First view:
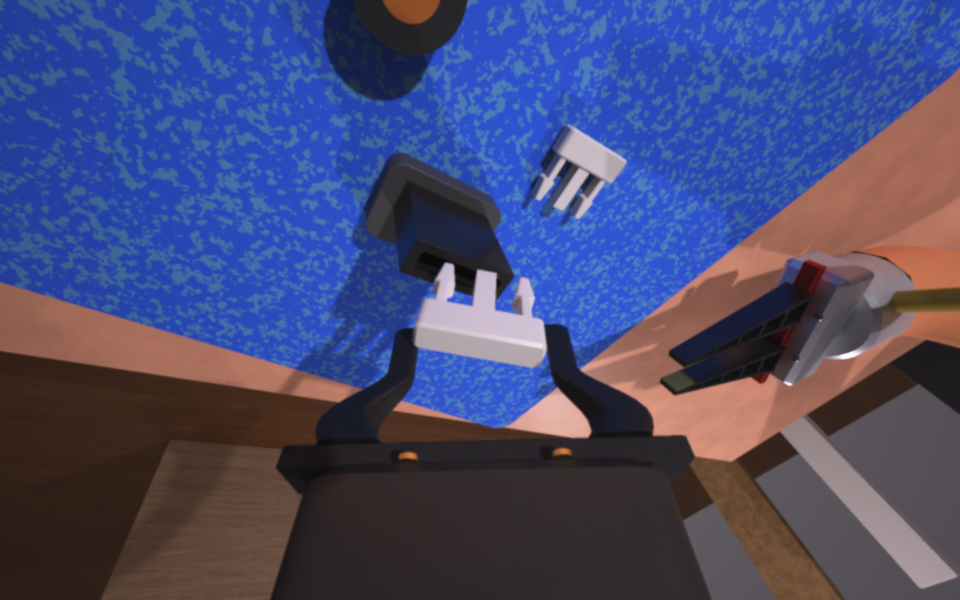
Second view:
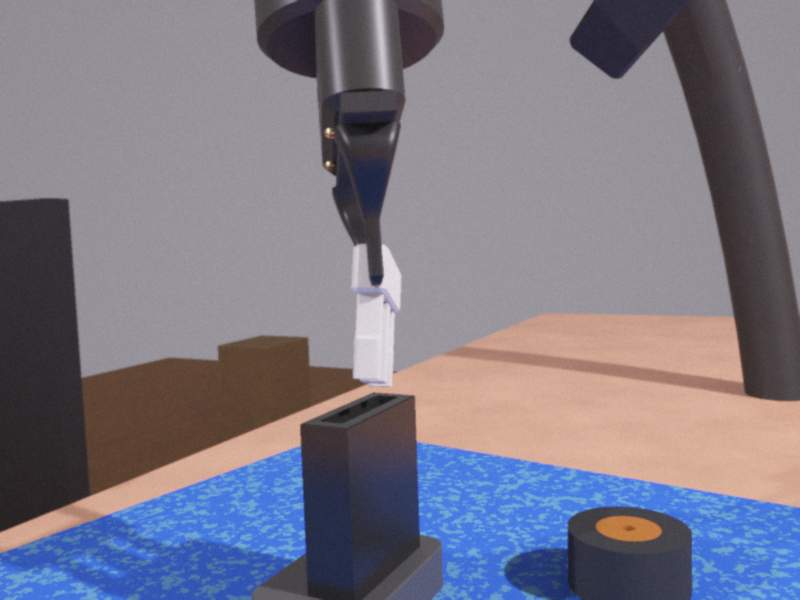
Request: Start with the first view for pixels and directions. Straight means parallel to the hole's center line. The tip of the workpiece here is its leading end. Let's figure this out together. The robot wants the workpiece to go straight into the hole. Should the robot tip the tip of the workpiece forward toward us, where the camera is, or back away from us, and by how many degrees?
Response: Forward toward us, 9 degrees.
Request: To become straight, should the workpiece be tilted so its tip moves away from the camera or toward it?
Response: It should be tilted so its tip moves toward the camera.
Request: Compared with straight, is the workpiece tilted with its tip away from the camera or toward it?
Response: It's tilted with its tip away from the camera.
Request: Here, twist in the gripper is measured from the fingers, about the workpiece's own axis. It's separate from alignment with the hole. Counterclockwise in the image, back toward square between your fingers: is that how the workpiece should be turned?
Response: Yes
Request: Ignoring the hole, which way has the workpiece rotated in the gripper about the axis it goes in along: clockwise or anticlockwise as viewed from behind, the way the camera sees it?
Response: clockwise
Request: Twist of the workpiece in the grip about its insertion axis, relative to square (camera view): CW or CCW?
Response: CW
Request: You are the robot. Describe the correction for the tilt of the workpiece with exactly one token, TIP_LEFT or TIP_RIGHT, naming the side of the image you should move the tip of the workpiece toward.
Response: TIP_LEFT
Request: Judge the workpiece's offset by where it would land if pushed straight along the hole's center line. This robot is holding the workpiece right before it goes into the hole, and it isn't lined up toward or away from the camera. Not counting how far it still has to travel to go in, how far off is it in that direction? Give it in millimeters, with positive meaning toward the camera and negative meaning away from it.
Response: +1.8 mm
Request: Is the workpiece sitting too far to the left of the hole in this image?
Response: No
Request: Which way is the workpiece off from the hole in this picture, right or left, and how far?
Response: Right, 9.1 mm
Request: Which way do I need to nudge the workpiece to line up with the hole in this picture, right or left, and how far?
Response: Left, 9.1 mm
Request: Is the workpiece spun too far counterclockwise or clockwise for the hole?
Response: Counterclockwise
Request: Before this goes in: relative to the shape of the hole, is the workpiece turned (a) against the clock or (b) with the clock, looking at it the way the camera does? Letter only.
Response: a
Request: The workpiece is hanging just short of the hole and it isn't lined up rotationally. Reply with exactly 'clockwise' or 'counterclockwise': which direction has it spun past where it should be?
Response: counterclockwise
